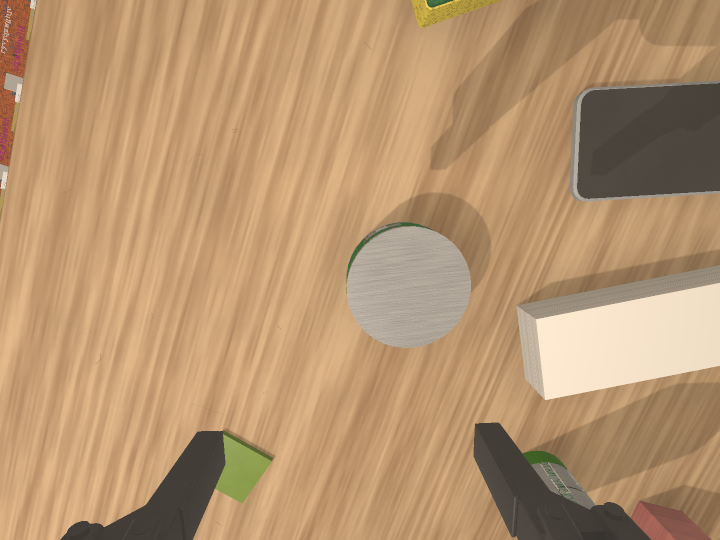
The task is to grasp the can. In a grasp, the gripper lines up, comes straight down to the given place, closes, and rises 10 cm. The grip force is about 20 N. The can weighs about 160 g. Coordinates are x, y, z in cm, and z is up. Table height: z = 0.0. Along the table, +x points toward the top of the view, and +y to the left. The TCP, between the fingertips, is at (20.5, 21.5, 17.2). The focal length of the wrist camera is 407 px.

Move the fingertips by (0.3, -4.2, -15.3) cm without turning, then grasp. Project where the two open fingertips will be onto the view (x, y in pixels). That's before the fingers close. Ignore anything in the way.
(343, 309) and (465, 307)

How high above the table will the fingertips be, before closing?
1.9 cm

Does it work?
Yes.

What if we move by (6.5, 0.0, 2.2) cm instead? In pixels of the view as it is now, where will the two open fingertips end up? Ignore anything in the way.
(184, 284) and (511, 278)

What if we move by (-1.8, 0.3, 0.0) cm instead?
(220, 491) and (464, 483)
